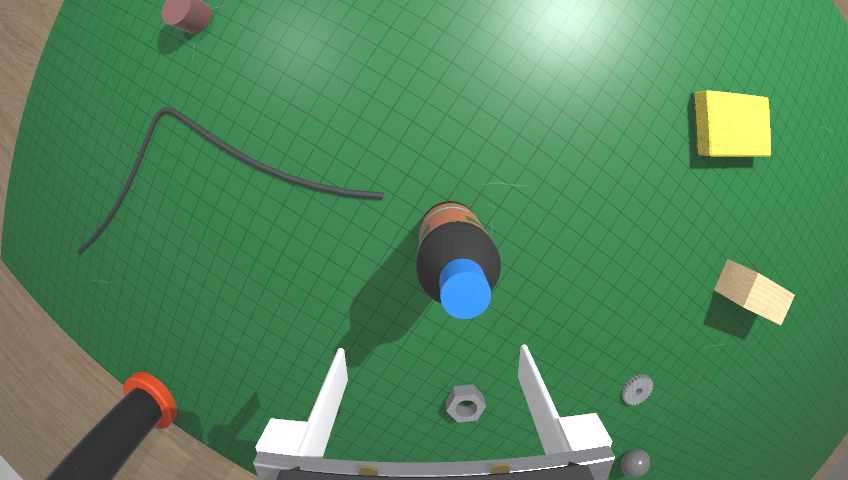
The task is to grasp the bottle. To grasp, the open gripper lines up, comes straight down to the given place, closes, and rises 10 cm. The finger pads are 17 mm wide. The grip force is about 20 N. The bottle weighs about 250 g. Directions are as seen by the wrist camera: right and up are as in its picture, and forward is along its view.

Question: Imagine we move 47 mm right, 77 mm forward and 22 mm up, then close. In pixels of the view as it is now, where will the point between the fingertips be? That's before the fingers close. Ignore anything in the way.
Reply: (505, 290)

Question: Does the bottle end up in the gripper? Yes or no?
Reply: No
